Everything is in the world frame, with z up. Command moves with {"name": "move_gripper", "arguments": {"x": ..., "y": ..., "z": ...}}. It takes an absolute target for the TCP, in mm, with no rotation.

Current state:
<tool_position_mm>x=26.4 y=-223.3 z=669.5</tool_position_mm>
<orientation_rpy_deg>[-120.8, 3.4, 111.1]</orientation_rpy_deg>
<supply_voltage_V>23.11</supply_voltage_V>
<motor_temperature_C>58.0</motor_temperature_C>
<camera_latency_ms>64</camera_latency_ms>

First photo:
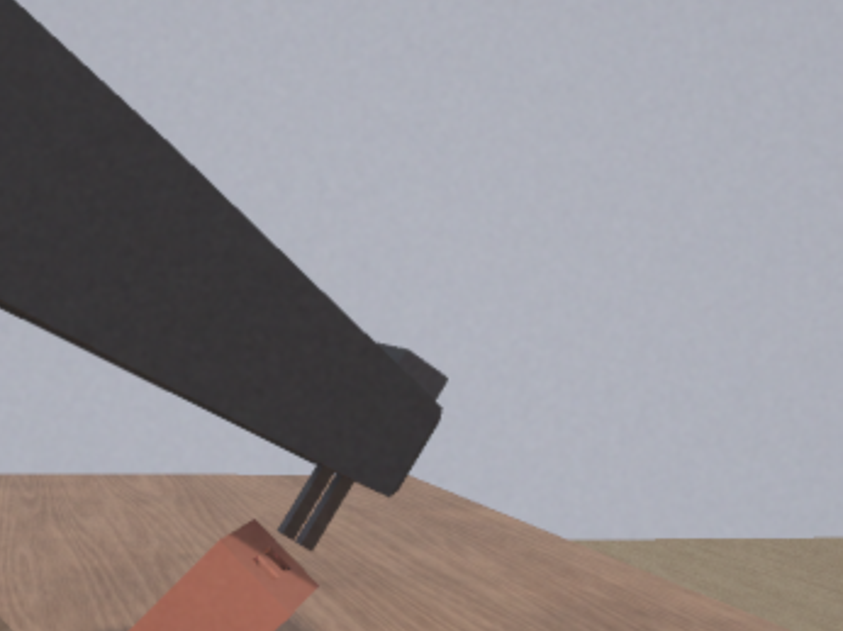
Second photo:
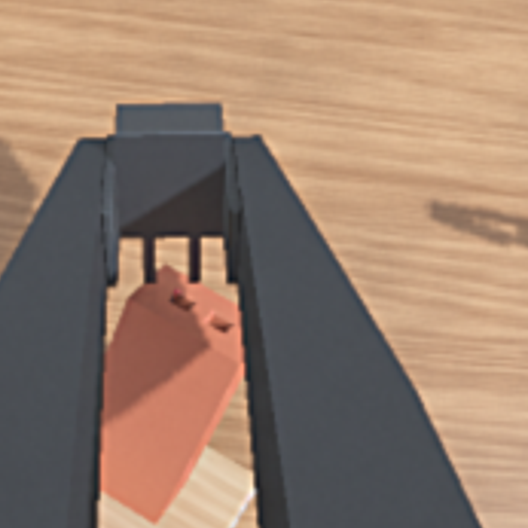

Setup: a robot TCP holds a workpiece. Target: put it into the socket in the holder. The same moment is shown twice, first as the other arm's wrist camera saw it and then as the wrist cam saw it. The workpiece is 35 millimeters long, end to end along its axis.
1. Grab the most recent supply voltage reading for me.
23.11 V

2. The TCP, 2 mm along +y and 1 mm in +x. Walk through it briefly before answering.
Now at x=26.4 y=-223.3 z=669.5
Move by x=1.0 y=2.0 z=0.0
x: 26.4 + 1.0 = 27.4
y: -223.3 + 2.0 = -221.3
z: 669.5 + 0.0 = 669.5
Answer: {"name": "move_gripper", "arguments": {"x": 27.4, "y": -221.3, "z": 669.5}}
